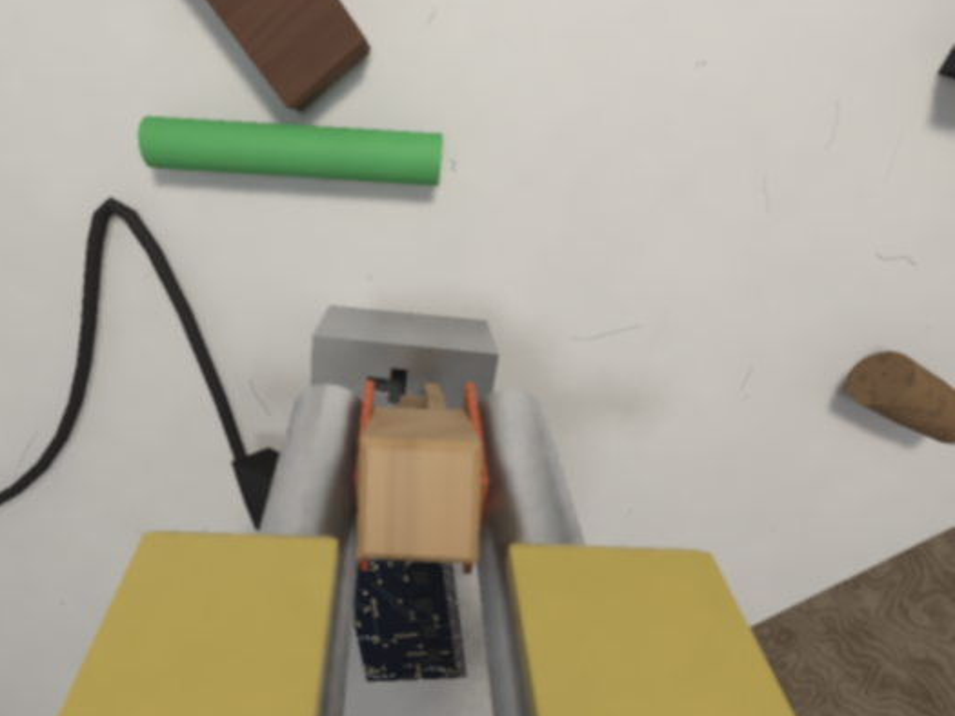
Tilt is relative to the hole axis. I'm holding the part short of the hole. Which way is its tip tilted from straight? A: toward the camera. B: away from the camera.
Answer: B
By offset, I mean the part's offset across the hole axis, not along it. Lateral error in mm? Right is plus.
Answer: 9.3 mm
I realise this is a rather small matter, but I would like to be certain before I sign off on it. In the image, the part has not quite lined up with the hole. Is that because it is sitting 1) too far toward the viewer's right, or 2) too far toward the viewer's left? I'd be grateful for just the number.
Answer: 1
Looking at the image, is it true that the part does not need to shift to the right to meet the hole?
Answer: Yes
